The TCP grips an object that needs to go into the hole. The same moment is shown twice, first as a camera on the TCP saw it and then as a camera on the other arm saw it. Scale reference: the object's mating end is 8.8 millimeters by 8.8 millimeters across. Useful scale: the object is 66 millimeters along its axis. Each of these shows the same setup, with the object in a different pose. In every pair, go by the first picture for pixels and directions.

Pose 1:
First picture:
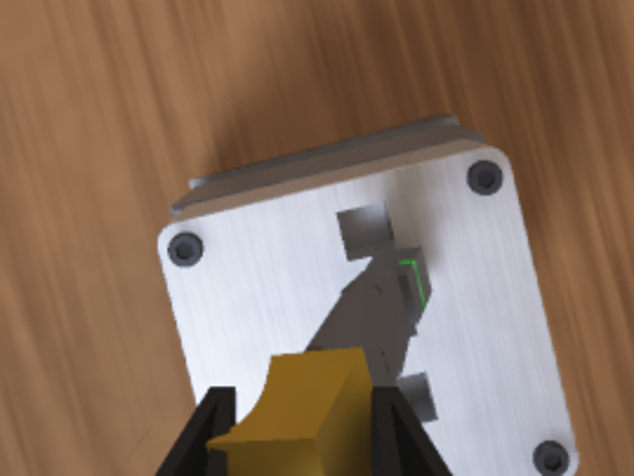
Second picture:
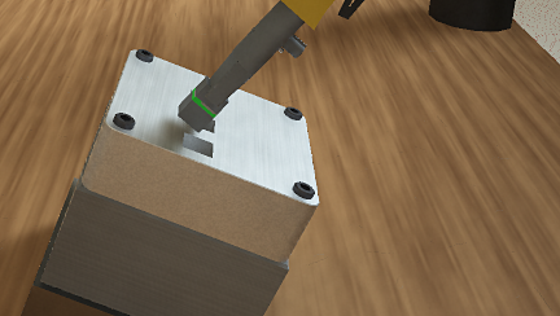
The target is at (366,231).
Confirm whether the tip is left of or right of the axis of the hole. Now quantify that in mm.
Right, 6.8 mm

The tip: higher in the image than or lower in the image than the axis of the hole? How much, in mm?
Lower, 6.8 mm

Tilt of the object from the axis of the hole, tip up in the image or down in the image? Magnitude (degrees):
Up, 10°

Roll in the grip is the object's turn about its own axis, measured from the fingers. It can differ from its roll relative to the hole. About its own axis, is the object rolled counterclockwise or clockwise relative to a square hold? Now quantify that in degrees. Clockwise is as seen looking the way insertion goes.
Counterclockwise, 15°

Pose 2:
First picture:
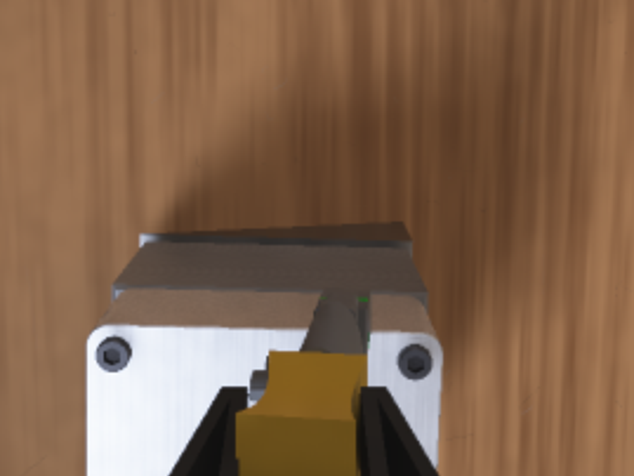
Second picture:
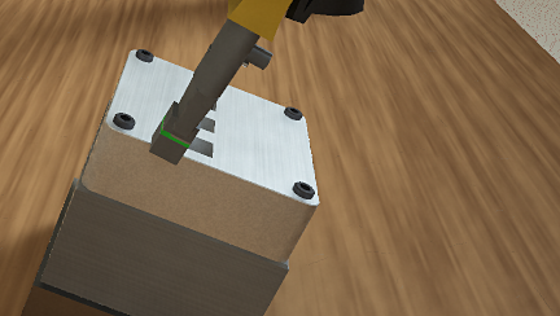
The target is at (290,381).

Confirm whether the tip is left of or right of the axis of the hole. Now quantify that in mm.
Right, 11.5 mm

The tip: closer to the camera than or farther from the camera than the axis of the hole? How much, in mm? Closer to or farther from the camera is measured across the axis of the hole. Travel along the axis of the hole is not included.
Closer, 13.9 mm

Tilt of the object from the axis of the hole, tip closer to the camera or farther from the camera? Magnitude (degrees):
Farther, 3°

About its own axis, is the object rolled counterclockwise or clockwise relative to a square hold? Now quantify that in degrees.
0°

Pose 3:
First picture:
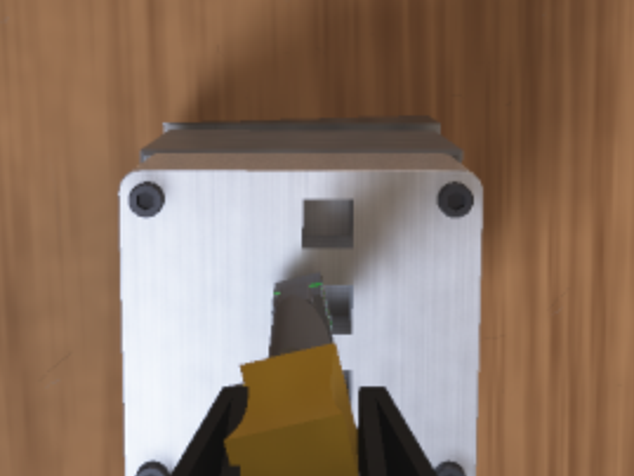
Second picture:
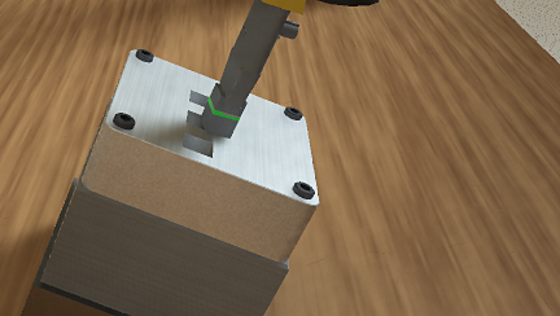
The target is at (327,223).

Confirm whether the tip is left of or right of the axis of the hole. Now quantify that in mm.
Left, 5.4 mm

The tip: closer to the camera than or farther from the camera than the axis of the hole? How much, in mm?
Farther, 14.0 mm

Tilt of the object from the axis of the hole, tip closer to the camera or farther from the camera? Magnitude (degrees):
0°

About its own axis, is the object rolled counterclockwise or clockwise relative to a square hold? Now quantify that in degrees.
Counterclockwise, 14°

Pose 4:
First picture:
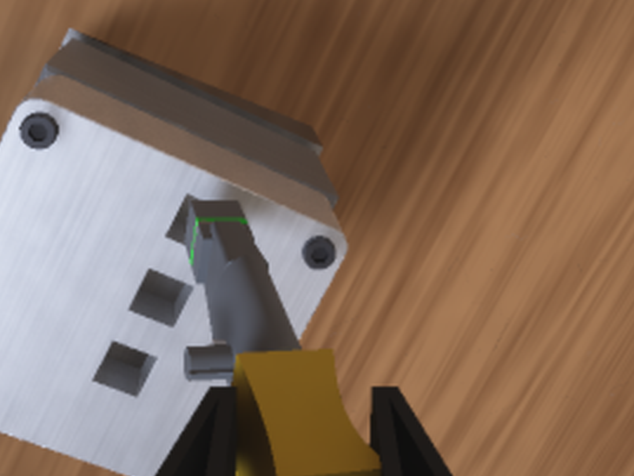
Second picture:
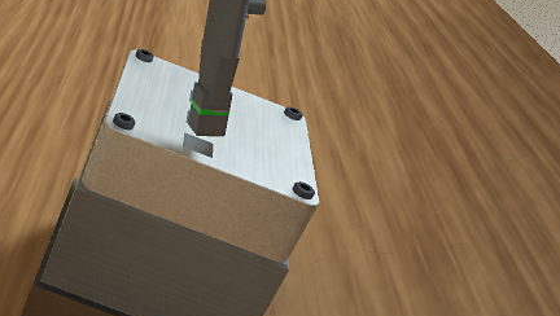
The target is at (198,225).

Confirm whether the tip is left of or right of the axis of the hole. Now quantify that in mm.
Right, 2.3 mm

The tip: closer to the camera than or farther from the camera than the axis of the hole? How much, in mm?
Closer, 3.7 mm

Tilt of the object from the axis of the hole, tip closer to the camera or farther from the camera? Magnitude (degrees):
Closer, 10°

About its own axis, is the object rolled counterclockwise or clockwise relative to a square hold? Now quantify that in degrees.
Clockwise, 11°
